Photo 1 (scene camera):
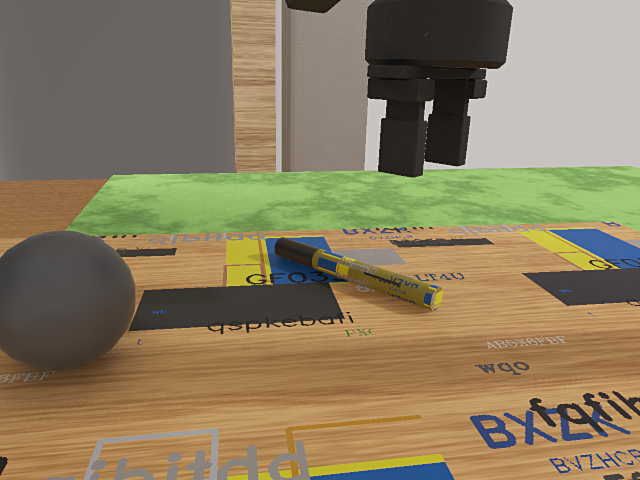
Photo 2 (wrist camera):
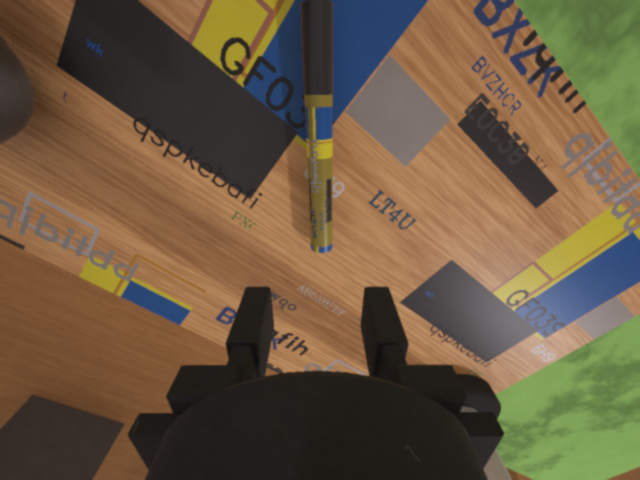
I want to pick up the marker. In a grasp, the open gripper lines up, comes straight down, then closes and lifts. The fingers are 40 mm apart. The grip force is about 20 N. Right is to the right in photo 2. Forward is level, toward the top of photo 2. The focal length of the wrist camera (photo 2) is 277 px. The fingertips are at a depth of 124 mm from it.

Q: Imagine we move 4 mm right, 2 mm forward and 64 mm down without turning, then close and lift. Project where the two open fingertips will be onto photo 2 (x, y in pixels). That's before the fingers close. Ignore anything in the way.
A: (292, 236) and (354, 236)

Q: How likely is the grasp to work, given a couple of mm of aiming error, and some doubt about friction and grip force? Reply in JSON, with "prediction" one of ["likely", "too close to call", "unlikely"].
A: {"prediction": "unlikely"}

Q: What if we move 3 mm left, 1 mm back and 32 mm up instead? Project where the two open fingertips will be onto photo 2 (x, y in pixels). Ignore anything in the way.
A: (250, 373) and (364, 373)

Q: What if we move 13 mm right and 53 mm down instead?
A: (306, 247) and (370, 247)
